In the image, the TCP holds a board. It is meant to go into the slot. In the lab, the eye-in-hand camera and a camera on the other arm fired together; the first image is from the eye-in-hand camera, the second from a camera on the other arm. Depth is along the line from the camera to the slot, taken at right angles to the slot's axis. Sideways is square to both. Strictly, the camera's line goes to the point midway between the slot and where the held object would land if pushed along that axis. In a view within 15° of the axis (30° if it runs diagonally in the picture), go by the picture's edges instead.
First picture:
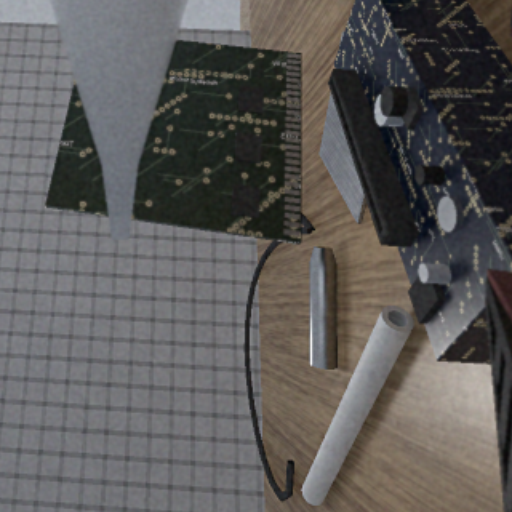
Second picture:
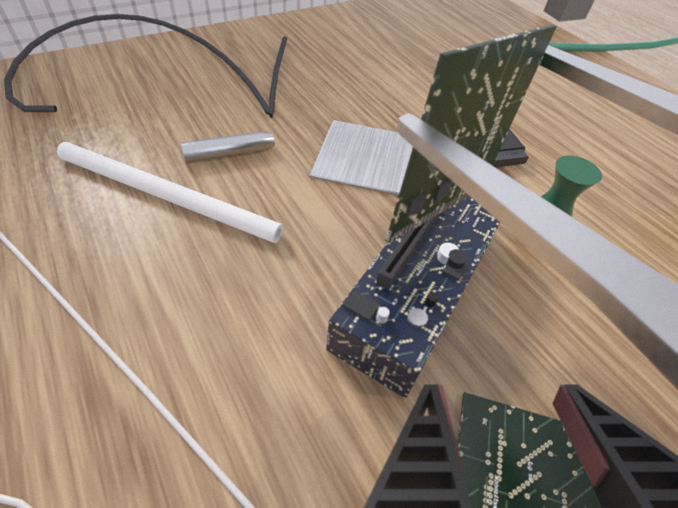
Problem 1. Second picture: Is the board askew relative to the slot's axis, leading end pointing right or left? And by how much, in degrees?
2° left
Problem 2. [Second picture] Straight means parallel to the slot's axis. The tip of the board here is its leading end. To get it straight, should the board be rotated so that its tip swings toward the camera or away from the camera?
Away from the camera
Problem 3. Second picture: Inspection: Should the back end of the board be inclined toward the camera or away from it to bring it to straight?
The back end should be inclined 6° toward the camera.
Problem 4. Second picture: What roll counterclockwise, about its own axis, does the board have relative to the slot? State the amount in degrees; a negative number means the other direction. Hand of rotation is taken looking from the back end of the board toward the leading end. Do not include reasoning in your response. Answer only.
-17
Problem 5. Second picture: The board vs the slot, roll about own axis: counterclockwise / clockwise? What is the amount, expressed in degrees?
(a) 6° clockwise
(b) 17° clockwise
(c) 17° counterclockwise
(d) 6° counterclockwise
b
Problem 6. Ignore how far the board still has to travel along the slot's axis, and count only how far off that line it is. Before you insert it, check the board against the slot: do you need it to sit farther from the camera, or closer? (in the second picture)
Farther
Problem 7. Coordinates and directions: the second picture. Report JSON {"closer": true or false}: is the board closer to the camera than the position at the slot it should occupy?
{"closer": true}
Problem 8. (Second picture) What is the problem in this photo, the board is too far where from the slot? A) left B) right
B
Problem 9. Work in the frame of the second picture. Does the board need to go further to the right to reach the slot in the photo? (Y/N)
N
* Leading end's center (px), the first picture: (301, 140)
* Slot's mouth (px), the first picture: (352, 145)
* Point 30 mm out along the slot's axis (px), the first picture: (238, 140)
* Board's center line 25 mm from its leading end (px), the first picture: (201, 128)
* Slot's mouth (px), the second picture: (418, 227)
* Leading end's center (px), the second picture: (437, 213)
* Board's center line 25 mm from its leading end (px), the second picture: (460, 154)
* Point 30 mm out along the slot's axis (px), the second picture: (437, 169)
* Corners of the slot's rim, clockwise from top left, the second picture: (442, 190), (446, 192), (390, 272), (385, 270)
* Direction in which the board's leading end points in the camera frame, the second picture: [-0.13, 0.69, 0.71]
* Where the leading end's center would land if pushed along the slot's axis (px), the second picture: (427, 241)
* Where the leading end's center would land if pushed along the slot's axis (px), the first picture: (363, 143)
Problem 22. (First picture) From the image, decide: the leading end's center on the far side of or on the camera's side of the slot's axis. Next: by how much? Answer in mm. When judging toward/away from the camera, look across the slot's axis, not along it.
7 mm to the camera's side
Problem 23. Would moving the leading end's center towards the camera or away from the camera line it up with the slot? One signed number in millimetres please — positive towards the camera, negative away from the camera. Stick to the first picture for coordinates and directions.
-7
